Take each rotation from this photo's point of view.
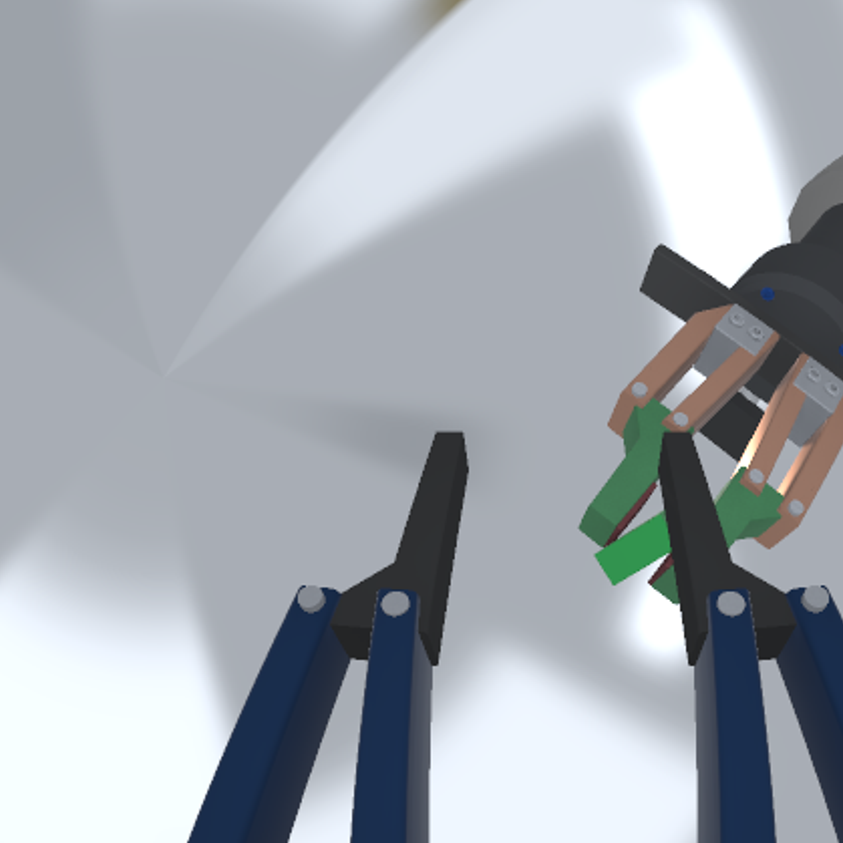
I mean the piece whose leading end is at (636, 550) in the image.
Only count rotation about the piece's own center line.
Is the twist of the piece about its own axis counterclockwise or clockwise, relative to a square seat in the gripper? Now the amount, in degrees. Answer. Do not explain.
clockwise, 20°
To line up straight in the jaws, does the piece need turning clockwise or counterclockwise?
counterclockwise
